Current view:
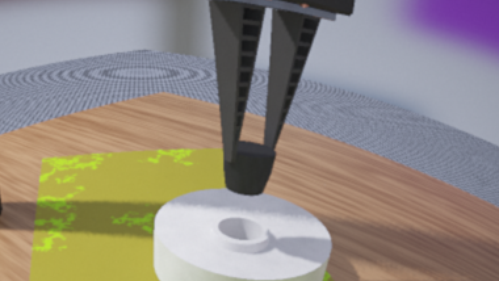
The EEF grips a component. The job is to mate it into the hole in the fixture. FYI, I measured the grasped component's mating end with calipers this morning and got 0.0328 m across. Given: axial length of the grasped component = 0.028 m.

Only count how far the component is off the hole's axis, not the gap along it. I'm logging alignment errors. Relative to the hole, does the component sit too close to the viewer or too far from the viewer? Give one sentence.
It sits too close to the viewer.

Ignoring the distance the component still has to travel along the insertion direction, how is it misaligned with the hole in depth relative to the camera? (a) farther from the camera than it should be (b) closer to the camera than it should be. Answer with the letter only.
b

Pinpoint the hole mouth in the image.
x=240, y=228

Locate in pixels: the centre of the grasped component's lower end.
x=244, y=187

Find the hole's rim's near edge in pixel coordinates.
x=239, y=239

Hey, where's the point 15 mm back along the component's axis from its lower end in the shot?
x=247, y=167

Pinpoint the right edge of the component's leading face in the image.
x=263, y=191

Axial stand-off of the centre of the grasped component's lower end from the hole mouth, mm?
34.1 mm

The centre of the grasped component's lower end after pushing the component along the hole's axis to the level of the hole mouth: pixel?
x=238, y=230

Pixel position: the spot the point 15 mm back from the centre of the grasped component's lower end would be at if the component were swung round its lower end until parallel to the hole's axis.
x=246, y=167

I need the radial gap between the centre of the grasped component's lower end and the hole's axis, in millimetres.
4.2
